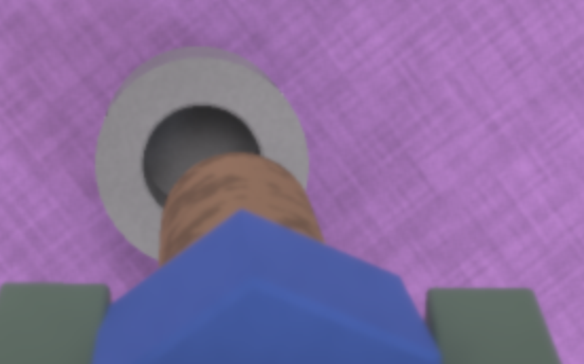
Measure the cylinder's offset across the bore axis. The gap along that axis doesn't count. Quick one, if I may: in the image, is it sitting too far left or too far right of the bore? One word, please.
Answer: right
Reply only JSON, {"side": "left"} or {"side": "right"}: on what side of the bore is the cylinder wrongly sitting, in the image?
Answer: {"side": "right"}
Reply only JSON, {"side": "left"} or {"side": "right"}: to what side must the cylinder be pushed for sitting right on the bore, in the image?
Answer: {"side": "left"}
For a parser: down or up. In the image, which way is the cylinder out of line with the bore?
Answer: up
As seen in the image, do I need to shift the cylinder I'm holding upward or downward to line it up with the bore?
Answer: downward
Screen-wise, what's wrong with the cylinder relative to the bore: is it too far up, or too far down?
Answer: It's too far up on the screen.
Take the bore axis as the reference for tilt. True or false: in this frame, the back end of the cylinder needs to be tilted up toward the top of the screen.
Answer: True
